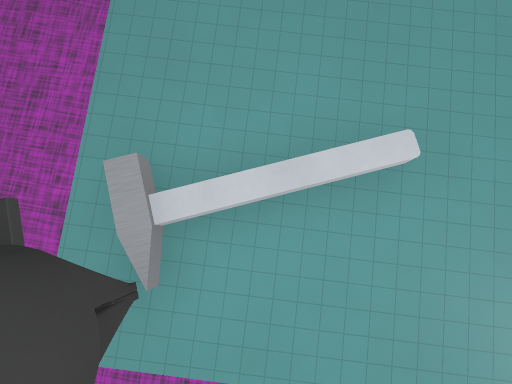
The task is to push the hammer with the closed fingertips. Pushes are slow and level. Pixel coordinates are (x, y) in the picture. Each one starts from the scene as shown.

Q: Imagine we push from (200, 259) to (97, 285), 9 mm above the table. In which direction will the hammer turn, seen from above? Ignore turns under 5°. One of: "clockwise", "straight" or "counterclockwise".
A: clockwise

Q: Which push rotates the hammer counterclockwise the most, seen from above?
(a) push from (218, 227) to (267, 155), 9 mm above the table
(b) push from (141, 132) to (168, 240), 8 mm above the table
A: (a)

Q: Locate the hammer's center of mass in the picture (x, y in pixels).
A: (155, 206)

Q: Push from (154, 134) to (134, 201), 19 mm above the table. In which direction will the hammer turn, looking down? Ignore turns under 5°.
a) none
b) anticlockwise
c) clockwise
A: b

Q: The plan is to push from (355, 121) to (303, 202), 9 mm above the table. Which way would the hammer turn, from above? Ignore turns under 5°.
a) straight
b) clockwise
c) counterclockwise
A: b

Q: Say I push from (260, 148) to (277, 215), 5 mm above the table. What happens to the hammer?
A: It slides, and turns clockwise by about 25° (seen from above).

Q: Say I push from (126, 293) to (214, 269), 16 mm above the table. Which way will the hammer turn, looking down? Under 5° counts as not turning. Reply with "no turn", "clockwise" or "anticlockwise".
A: anticlockwise

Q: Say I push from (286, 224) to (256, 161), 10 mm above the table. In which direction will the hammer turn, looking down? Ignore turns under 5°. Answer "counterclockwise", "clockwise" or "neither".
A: counterclockwise

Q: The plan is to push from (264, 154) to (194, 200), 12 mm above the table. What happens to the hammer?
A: It slides, and turns clockwise by about 20° (seen from above).

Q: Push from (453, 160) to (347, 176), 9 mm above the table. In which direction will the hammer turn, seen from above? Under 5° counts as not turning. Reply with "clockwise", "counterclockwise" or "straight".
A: straight
